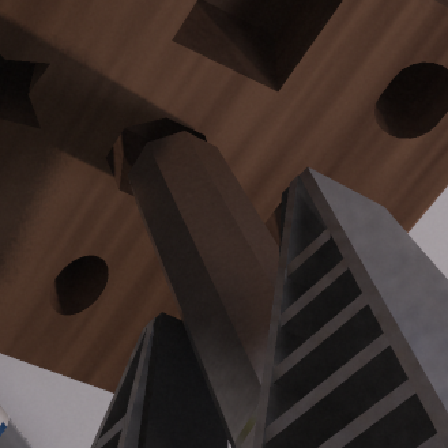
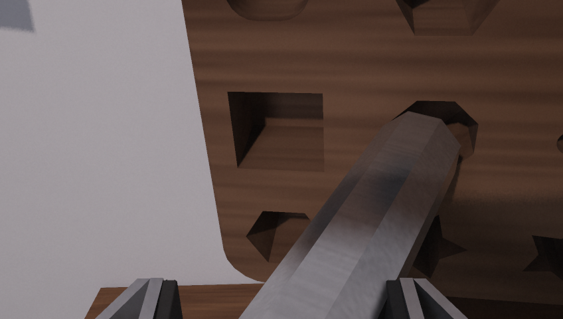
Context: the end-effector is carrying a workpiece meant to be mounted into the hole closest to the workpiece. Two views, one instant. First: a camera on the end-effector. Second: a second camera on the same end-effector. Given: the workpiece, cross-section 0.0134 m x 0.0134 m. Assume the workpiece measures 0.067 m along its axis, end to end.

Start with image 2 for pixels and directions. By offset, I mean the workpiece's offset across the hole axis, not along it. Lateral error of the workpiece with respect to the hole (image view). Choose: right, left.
Left

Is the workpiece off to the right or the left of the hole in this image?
The left

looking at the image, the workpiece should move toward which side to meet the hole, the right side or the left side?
the right side

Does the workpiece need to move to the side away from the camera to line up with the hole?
Yes

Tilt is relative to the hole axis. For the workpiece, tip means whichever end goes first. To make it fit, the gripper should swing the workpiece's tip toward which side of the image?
Left

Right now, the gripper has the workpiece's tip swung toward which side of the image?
Right

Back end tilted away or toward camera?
toward
